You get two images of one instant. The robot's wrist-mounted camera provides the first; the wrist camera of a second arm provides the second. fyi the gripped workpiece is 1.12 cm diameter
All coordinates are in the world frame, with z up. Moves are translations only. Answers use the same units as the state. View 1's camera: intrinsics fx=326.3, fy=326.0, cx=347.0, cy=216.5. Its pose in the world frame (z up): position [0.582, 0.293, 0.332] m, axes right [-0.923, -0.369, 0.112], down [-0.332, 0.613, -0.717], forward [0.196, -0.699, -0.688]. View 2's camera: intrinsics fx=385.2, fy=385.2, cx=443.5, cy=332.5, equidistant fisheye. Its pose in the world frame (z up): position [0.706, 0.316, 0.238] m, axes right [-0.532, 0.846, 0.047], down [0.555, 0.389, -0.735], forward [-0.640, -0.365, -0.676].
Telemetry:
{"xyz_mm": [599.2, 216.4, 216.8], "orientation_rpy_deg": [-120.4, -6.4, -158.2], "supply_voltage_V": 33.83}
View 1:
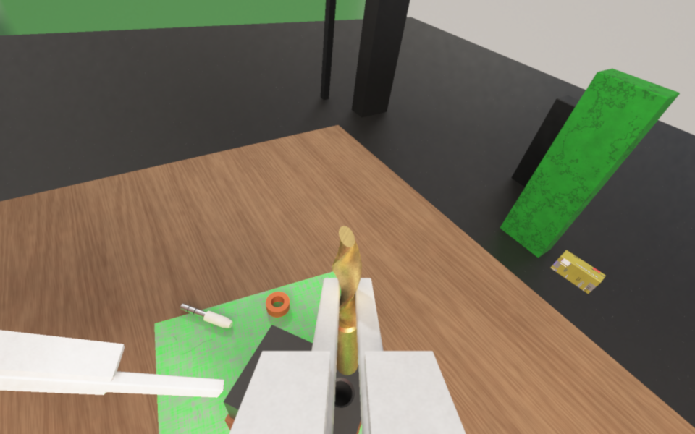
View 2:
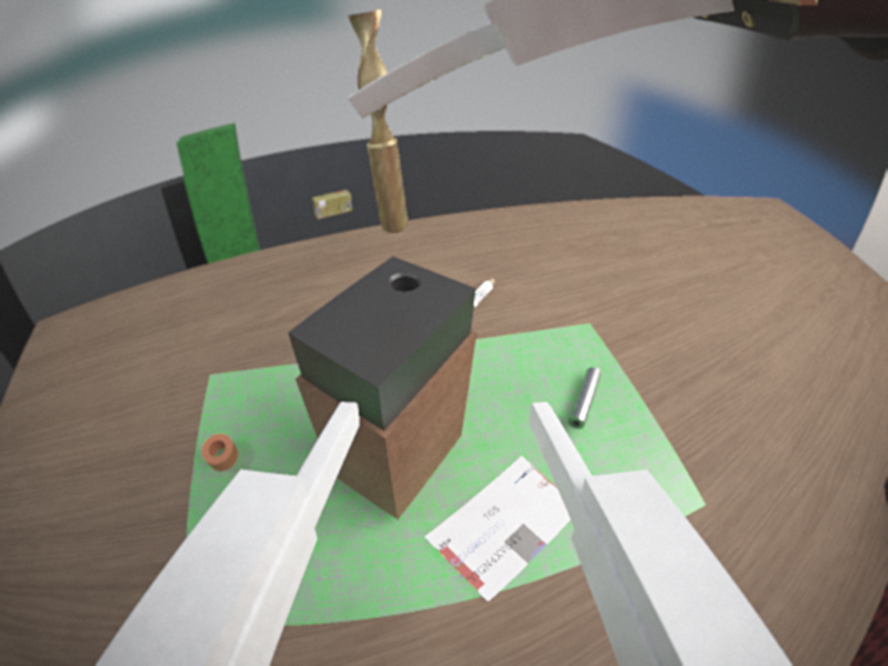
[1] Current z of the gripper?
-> 216.8
